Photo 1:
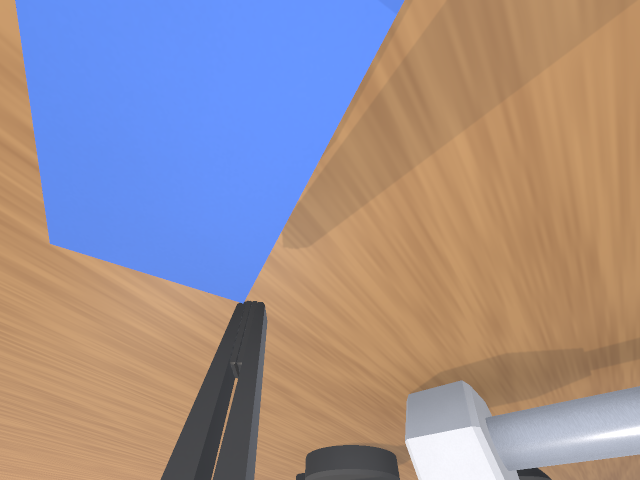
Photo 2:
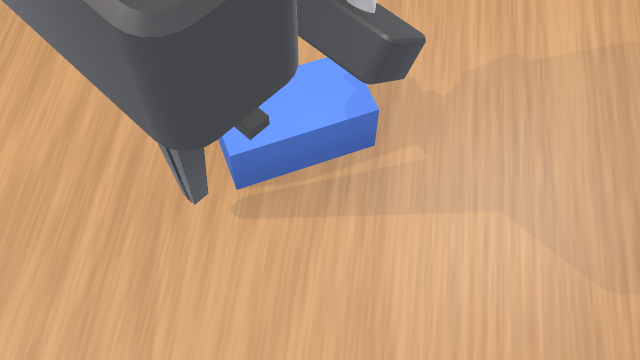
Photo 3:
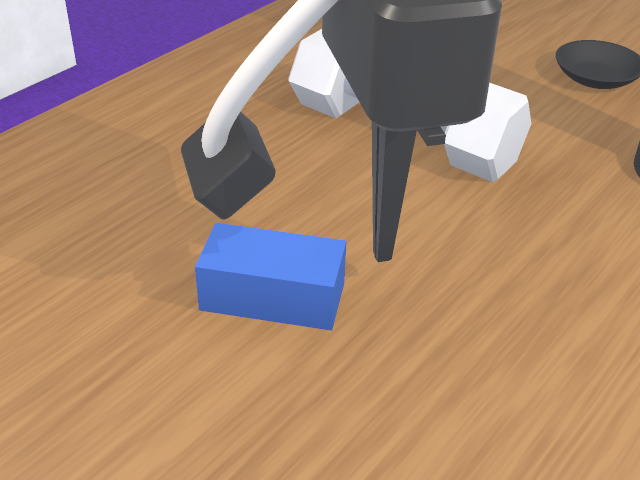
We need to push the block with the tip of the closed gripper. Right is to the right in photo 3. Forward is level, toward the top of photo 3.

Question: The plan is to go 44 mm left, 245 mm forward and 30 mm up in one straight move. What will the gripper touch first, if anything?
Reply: The dumbbell
